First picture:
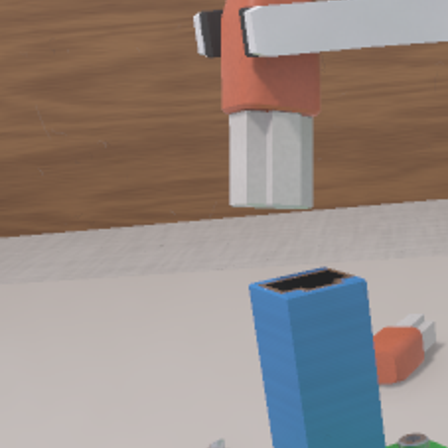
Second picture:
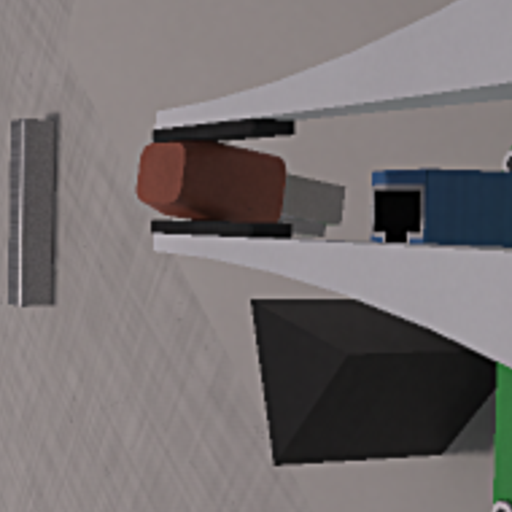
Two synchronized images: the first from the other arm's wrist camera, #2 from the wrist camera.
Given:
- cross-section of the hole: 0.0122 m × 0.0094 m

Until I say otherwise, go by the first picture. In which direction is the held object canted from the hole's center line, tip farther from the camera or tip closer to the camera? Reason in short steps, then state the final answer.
If it were straight, the held object would be seen about 81° from end-on
It's seen about 93° from end-on
Its rear end leans 93 - 81 = 12° farther from the camera, so its tip points closer to the camera
Answer: closer

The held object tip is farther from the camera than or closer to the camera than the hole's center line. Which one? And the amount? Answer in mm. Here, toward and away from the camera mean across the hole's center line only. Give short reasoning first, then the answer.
The first picture: tip at (271, 207), hole at (306, 280)
The second picture: tip at (318, 205), hole at (396, 211)
Let g be the gap along the axis, d the offset away from the first picture's camera, and s the offset to the right in the first picture
s ≈ -4.0 mm
In the first picture it looks 12.5 mm out along the axis: 0.97 g + 0.23 d = 12.5
In the second picture it looks -0.7 mm across the axis (down is positive): -0.9 d + 0.43 s = -0.7
Solving: g = 13.2 mm, d = -1.1 mm
Answer: 1.1 mm closer

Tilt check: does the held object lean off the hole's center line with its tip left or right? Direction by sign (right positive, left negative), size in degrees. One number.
-8

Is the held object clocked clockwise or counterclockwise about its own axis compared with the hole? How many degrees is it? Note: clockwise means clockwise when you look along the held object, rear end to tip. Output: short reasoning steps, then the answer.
Across its tip, its midline runs from (238, 206) to (303, 209)
Matched to the hole, that would run from (238, 206) to (303, 209)
So it's rolled about 0°
Answer: 0°
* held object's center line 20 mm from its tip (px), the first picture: (271, 83)
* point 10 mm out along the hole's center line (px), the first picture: (298, 222)
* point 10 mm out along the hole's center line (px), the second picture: (348, 210)
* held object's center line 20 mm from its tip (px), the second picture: (233, 188)
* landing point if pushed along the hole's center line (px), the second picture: (381, 206)
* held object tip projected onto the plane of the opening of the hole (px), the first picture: (282, 285)
